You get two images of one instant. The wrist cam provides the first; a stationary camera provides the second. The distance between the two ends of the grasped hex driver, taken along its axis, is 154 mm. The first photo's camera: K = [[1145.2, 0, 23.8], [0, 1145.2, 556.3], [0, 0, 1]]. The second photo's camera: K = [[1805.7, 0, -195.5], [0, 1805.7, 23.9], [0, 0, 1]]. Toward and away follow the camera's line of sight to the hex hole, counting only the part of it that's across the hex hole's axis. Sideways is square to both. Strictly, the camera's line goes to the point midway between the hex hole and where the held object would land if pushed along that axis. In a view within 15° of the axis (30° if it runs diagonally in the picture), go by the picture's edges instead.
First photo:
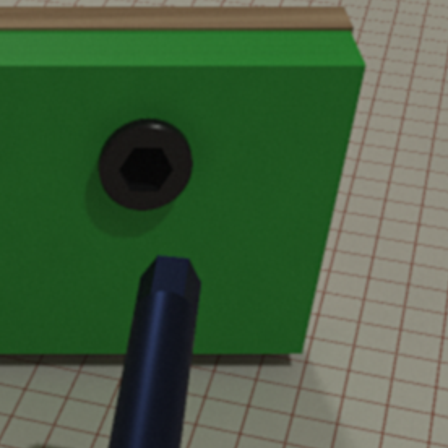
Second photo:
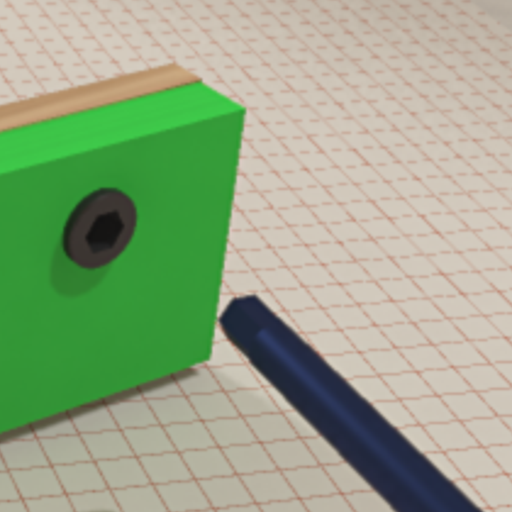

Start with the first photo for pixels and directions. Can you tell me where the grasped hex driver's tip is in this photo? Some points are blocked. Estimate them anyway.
x=171, y=277
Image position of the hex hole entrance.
x=146, y=170
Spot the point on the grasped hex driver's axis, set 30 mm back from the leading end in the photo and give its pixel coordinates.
x=150, y=410
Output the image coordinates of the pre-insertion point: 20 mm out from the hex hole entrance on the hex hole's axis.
x=155, y=235
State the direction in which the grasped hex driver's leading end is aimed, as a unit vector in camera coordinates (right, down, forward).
[0.17, -0.73, 0.66]
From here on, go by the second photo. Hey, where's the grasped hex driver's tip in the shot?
x=238, y=313
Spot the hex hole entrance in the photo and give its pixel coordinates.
x=104, y=231
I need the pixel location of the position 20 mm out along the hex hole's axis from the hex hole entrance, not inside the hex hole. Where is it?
x=177, y=284
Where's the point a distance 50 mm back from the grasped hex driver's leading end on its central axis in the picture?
x=426, y=500
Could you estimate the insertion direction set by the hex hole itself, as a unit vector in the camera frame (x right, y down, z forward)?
[-0.50, -0.37, 0.79]
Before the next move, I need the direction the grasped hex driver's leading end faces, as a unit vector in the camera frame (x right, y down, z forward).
[-0.34, -0.40, 0.85]
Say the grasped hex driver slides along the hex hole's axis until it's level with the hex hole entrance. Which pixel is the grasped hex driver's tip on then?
x=110, y=221
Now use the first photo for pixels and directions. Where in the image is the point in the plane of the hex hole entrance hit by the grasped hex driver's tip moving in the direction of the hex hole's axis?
x=153, y=160
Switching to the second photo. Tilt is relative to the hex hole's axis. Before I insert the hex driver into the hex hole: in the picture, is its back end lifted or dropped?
Dropped
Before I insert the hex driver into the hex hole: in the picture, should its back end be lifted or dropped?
Lifted
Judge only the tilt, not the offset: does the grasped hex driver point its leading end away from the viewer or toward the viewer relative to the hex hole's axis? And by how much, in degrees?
away, 7°
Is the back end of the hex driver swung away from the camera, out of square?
No
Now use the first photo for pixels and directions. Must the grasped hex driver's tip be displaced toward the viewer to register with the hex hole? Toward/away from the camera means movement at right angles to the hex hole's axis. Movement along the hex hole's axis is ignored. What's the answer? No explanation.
no
